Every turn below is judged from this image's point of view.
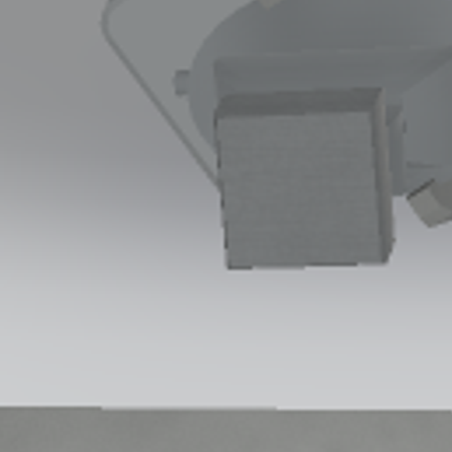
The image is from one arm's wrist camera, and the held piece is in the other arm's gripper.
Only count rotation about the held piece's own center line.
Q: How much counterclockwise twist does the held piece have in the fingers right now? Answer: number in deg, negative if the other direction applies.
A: -31
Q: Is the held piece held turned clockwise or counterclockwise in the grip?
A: Clockwise
